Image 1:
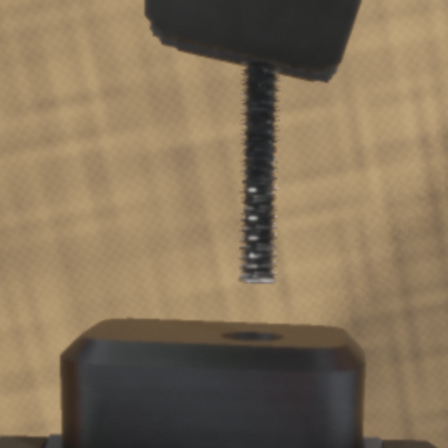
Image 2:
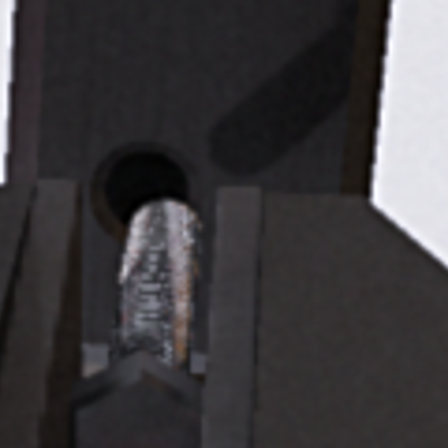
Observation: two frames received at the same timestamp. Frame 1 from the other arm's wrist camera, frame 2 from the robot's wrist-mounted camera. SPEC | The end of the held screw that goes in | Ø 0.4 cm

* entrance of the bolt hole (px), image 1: (252, 336)
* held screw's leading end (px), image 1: (257, 281)
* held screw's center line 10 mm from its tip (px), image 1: (259, 177)
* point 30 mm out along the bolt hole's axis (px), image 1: (257, 11)
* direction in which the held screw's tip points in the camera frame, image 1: [-0.04, 0.96, 0.26]
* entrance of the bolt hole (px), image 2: (146, 195)
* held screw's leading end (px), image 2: (166, 232)
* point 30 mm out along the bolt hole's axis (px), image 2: (114, 393)
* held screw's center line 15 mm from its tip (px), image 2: (153, 328)
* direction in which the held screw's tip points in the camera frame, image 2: [-0.05, -0.37, 0.93]
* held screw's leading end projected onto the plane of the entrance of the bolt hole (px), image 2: (170, 203)
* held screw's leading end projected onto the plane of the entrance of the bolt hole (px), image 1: (256, 334)
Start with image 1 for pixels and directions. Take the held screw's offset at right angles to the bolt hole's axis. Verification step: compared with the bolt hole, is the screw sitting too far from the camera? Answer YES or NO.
YES
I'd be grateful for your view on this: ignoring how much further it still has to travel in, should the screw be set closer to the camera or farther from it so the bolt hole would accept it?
closer
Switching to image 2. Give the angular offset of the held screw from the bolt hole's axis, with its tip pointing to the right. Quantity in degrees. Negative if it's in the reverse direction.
0
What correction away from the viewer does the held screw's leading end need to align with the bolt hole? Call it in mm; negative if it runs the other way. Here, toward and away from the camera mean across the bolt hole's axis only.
-0.3
